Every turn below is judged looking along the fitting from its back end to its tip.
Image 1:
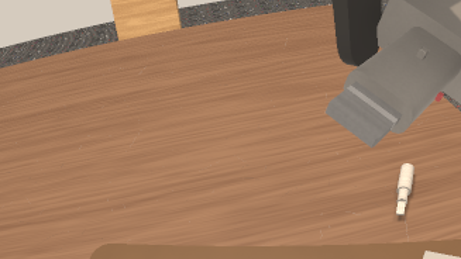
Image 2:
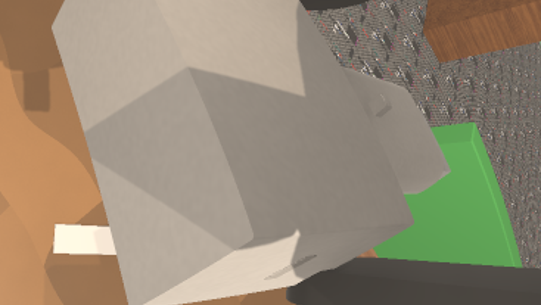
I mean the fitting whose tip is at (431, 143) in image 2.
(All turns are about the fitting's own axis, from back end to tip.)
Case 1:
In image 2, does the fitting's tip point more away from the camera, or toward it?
away
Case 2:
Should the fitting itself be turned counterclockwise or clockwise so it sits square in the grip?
clockwise
